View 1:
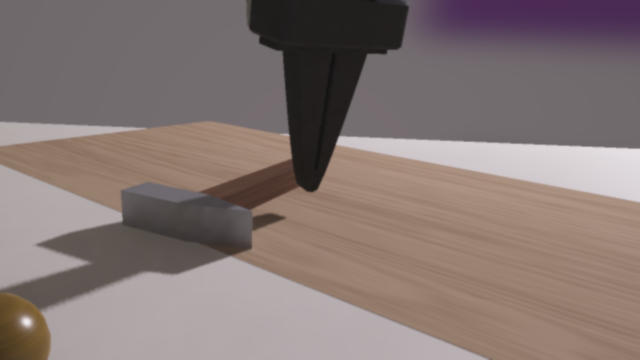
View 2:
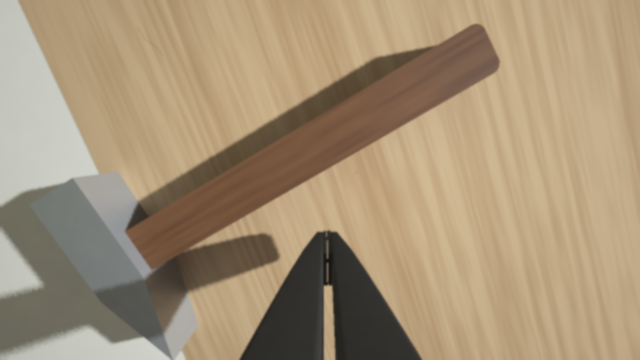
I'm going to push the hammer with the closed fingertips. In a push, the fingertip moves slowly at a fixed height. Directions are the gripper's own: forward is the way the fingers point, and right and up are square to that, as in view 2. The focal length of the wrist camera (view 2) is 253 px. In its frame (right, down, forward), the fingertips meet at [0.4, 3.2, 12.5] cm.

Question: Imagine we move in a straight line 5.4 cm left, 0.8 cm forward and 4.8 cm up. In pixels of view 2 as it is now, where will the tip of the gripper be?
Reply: [210, 149]

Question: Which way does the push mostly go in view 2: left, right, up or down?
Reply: left

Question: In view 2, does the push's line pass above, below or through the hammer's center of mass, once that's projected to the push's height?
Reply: Above it

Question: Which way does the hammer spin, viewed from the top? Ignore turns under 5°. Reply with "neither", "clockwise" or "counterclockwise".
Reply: counterclockwise
